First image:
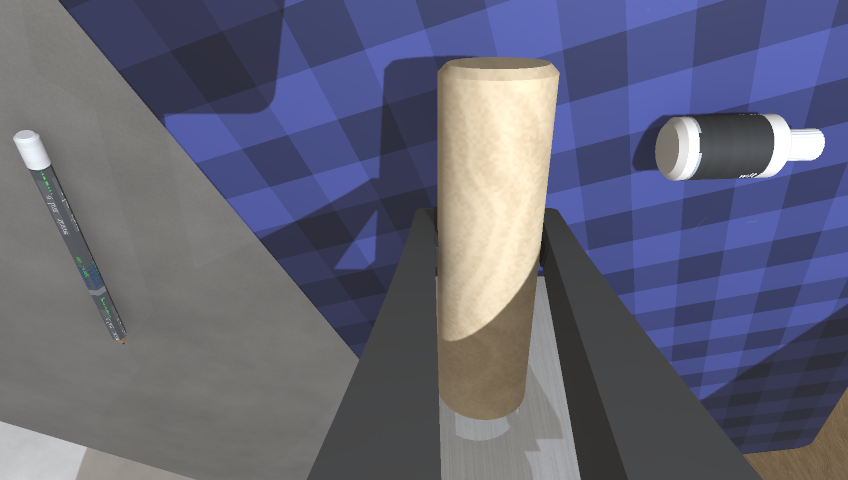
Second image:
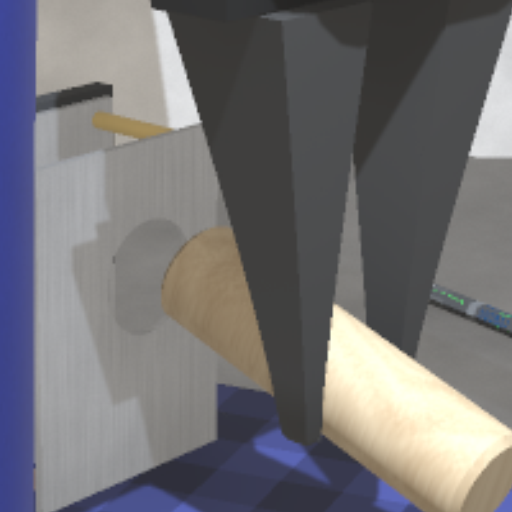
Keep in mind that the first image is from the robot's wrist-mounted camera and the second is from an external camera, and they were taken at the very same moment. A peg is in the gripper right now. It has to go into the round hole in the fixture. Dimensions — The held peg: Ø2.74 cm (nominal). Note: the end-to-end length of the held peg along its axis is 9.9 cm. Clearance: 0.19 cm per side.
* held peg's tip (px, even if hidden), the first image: [480, 390]
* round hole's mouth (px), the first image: [475, 395]
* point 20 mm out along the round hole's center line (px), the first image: [480, 367]
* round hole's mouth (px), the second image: [149, 276]
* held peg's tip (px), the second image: [194, 267]
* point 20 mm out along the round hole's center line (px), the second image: [205, 294]
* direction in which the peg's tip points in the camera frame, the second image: [-0.71, -0.46, 0.52]
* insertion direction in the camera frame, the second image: [-0.75, -0.16, 0.65]
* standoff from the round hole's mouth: 16.0 mm
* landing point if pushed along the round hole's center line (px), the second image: [150, 254]
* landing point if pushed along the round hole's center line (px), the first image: [476, 412]
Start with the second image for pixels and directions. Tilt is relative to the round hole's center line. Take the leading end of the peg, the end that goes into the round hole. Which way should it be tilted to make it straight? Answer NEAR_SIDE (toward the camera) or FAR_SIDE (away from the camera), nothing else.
FAR_SIDE
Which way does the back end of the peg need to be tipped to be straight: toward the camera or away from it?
The back end needs to be tipped toward the camera.
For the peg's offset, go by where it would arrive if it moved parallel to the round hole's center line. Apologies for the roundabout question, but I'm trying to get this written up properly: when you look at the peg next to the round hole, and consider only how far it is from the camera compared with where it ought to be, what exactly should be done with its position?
Move it farther from the camera
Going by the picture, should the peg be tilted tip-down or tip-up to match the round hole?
tip-down
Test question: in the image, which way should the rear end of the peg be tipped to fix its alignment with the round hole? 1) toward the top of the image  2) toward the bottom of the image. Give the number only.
1
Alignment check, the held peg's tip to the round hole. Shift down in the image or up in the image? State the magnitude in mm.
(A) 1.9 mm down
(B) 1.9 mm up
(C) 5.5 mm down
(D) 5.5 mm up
C
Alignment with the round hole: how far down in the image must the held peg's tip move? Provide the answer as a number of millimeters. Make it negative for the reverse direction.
+5.5
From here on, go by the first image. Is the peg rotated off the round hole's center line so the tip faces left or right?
right
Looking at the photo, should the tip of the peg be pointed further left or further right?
It should be pointed further left.
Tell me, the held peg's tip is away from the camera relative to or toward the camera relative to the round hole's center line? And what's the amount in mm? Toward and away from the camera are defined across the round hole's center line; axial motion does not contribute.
5.9 mm toward
